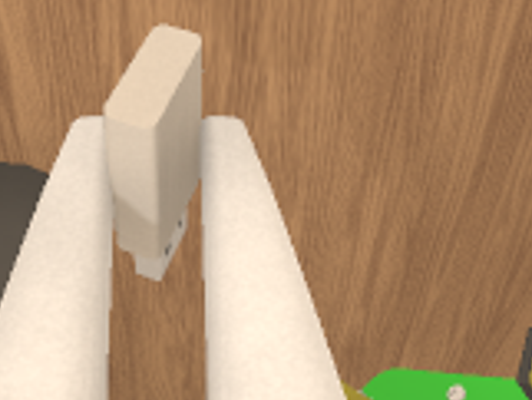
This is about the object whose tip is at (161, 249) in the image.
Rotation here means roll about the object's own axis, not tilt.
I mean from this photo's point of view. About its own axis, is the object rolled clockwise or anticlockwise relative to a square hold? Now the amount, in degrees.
Clockwise, 22.8°
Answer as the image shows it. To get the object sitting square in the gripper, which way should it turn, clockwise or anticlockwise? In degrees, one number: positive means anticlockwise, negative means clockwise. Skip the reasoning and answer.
22.8
